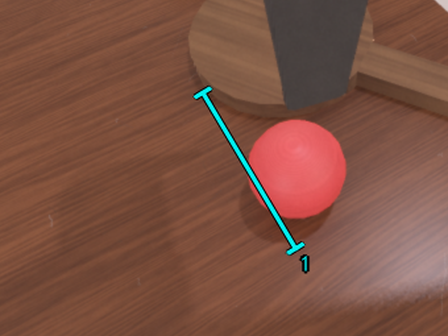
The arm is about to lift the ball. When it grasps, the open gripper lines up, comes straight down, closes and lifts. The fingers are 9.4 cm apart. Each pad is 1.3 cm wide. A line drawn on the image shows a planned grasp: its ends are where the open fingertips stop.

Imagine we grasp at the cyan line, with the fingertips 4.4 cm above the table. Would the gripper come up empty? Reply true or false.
true
